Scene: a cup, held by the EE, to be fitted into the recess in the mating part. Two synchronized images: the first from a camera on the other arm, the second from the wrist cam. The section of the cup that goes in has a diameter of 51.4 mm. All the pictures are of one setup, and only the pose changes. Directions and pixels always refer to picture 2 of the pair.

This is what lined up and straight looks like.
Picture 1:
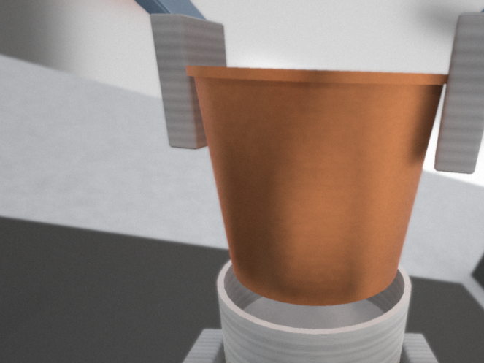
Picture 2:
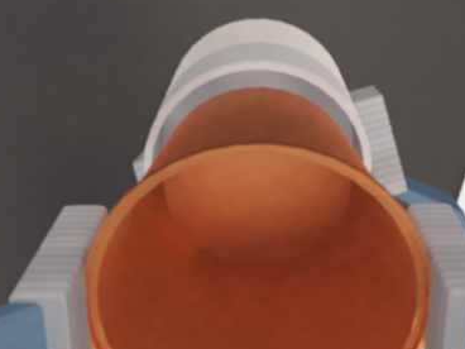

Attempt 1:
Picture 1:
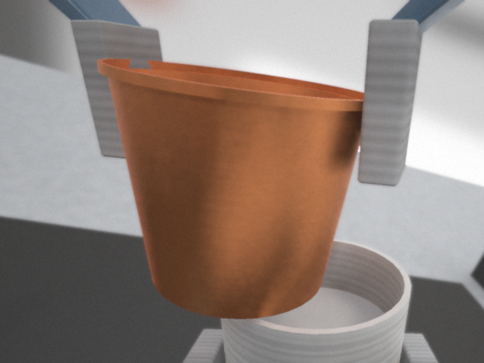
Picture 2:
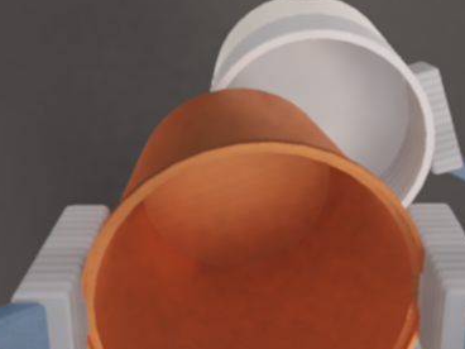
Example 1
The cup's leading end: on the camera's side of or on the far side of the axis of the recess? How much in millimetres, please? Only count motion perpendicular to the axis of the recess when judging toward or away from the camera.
Far side, 7.5 mm
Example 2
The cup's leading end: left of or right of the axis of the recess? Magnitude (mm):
Left, 22.1 mm
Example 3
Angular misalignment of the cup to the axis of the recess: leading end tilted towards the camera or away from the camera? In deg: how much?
0 deg
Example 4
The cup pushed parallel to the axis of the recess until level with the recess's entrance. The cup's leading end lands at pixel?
(237, 176)
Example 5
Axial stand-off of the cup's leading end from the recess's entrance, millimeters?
3.0 mm

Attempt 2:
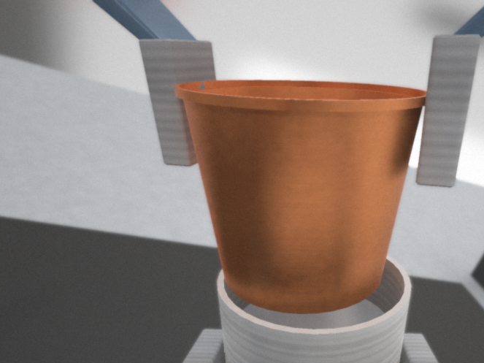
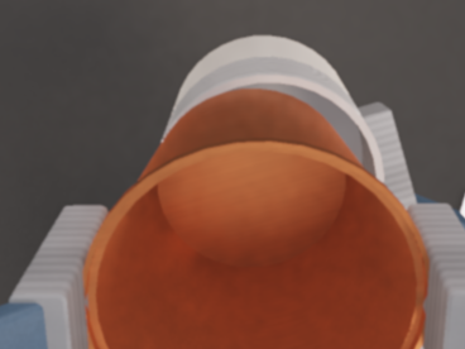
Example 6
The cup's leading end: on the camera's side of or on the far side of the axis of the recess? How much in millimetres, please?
Camera's side, 2.4 mm
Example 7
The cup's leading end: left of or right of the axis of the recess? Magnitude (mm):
Left, 4.3 mm
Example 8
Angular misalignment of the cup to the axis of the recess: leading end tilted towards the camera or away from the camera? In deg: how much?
Towards, 2 deg
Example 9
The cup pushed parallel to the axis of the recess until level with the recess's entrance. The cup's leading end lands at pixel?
(252, 180)
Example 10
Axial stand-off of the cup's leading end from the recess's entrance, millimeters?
0.9 mm

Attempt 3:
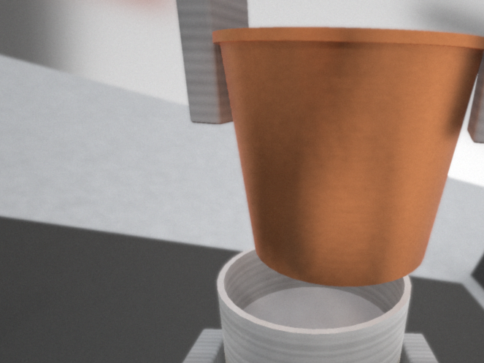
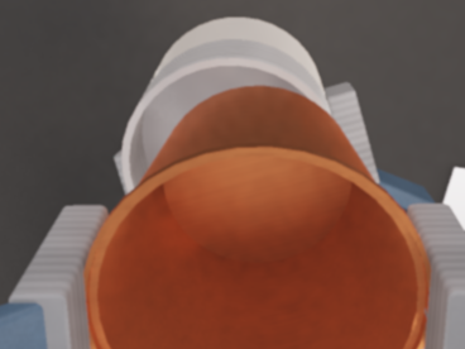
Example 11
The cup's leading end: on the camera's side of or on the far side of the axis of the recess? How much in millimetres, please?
Camera's side, 1.6 mm
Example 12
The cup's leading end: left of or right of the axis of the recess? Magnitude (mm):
Right, 7.2 mm
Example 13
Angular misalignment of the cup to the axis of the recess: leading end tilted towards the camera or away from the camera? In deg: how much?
Towards, 1 deg
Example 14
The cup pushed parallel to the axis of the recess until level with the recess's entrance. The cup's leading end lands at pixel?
(257, 160)
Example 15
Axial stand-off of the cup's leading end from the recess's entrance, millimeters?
11.8 mm
